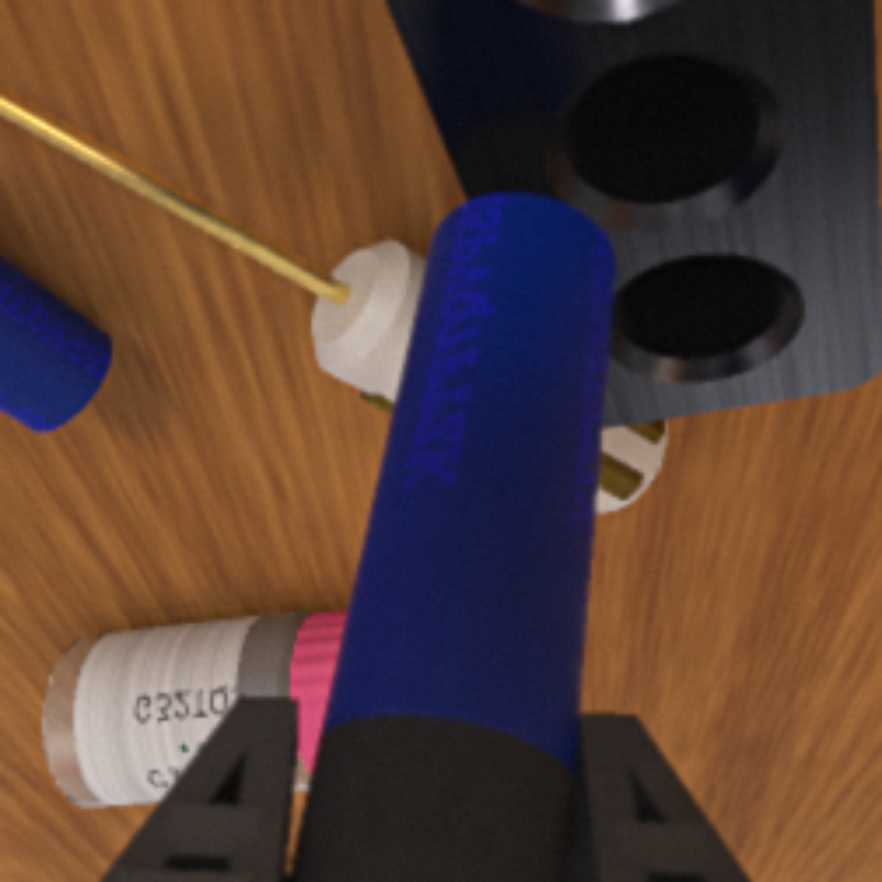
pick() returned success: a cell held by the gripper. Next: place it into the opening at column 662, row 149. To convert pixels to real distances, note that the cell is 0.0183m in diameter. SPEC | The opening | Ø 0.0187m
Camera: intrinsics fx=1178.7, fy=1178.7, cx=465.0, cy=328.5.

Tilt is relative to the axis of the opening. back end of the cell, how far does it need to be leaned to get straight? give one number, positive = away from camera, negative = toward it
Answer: +2°
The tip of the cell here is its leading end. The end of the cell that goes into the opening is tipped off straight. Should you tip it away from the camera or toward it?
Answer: toward
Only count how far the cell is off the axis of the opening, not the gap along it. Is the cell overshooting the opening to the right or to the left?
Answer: left
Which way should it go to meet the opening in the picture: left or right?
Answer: Right
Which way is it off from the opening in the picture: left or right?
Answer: Left
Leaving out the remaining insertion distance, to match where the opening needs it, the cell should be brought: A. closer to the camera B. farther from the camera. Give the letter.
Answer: A
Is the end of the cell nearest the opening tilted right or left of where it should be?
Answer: right
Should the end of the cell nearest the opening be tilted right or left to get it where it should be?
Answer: left
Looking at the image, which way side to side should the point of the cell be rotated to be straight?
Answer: Left
